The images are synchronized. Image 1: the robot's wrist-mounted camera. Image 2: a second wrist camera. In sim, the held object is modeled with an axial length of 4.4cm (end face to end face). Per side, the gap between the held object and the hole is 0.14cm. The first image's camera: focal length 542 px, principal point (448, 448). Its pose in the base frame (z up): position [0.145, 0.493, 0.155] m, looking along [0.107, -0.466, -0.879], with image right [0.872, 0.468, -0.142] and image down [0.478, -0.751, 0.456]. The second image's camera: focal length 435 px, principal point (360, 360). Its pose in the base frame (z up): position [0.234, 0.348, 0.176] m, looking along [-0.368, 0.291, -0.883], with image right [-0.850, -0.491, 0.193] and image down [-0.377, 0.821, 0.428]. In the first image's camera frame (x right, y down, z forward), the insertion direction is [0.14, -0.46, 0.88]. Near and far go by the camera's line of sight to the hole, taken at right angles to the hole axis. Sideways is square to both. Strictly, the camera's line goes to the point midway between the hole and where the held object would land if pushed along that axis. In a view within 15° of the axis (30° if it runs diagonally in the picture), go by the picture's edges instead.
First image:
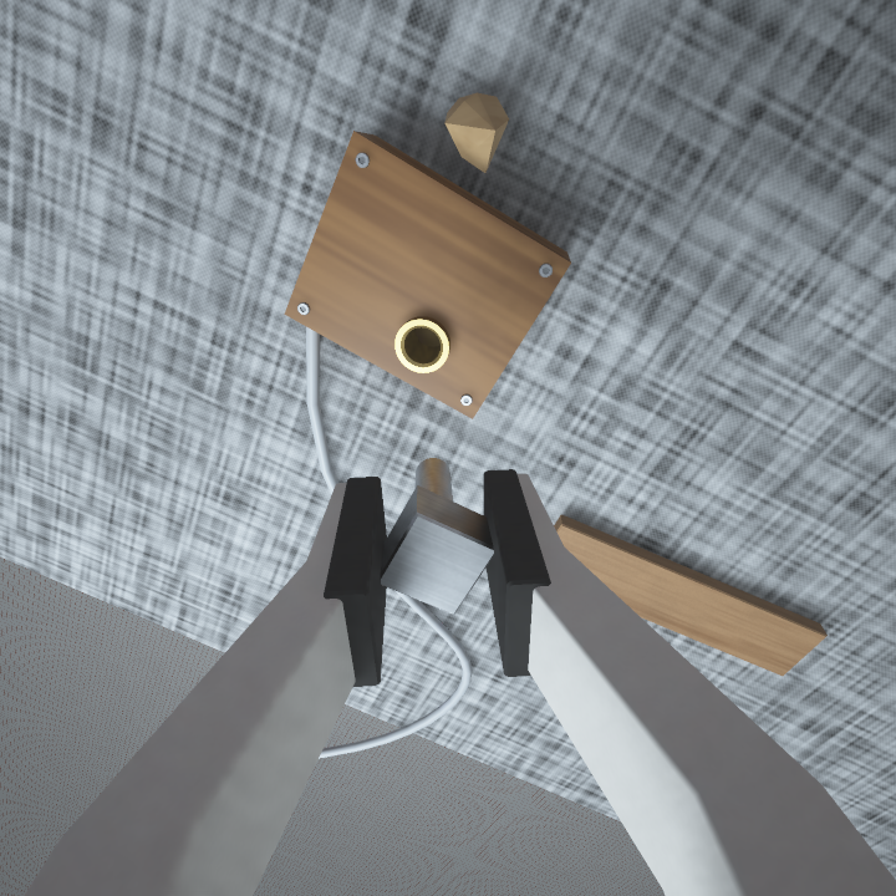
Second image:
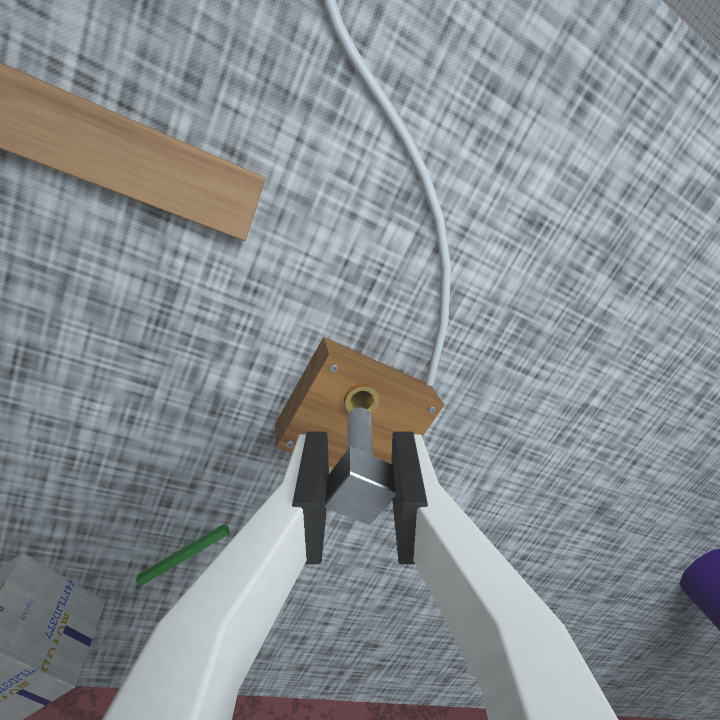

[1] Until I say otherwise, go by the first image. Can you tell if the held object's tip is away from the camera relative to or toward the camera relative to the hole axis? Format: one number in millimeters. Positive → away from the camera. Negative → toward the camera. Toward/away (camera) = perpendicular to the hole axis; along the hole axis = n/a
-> +15.0

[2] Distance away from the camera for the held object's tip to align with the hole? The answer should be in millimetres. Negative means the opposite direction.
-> -15.0

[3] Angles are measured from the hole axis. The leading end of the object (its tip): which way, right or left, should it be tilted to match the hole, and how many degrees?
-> Right, 8°

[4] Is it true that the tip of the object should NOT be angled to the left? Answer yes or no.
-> yes

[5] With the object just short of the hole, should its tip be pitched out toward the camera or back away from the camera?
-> Out toward the camera
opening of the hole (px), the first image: (421, 346)
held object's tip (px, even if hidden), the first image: (432, 472)
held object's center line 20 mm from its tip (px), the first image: (434, 508)
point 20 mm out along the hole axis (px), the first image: (409, 366)
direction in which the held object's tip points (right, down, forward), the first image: [-0.04, -0.38, 0.92]
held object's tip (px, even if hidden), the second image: (359, 415)
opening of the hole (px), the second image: (362, 402)
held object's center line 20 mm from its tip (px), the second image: (359, 449)
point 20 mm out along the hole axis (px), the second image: (370, 423)
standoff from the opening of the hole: 44.4 mm
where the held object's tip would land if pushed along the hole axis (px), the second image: (342, 366)
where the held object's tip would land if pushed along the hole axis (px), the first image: (454, 408)
